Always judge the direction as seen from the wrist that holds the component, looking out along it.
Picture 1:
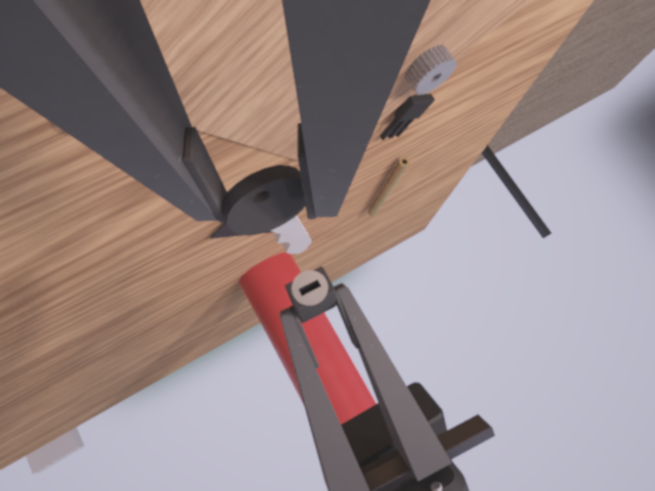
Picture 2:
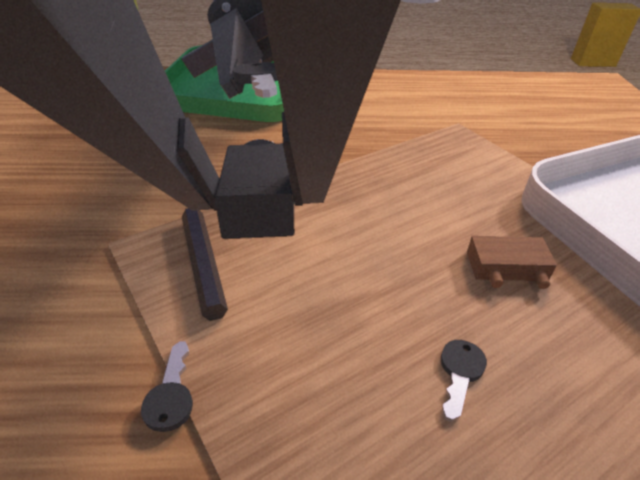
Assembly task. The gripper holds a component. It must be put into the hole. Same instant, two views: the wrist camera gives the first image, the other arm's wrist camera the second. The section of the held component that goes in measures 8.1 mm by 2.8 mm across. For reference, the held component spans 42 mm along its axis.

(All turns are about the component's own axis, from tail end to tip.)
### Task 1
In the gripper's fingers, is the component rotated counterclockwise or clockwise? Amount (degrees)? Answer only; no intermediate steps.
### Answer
Counterclockwise, 26°
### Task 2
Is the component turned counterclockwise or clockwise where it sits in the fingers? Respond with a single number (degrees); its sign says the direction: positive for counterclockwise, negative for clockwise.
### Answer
+26
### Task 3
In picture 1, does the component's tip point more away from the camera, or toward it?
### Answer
Away
